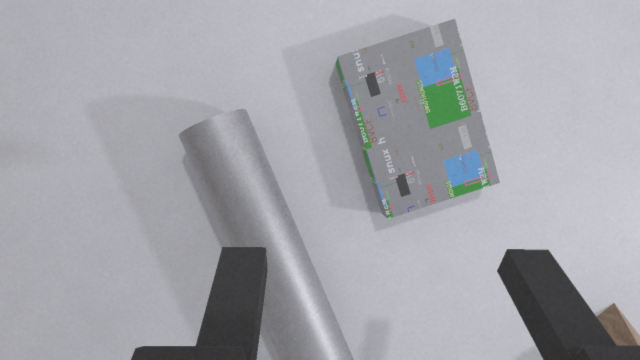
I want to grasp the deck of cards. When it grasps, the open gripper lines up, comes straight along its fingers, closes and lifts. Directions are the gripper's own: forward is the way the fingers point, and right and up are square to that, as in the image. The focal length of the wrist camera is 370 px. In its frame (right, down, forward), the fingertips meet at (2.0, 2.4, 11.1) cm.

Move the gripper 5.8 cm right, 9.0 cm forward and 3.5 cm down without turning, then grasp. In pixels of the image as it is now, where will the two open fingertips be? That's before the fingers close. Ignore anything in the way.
(390, 180) and (516, 182)

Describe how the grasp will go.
A finger hits the deck of cards on the way in.

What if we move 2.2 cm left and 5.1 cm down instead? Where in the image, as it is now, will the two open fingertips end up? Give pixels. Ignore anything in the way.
(214, 351) and (403, 351)

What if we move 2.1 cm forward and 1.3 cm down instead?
(274, 238) and (466, 240)

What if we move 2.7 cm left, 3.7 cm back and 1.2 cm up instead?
(103, 356) and (463, 356)

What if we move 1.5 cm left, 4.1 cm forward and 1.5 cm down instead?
(242, 208) and (414, 210)

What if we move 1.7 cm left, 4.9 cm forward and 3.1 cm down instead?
(242, 224) and (398, 225)

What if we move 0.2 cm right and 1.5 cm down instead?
(274, 291) and (491, 292)

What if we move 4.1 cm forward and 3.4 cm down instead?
(280, 241) and (439, 243)
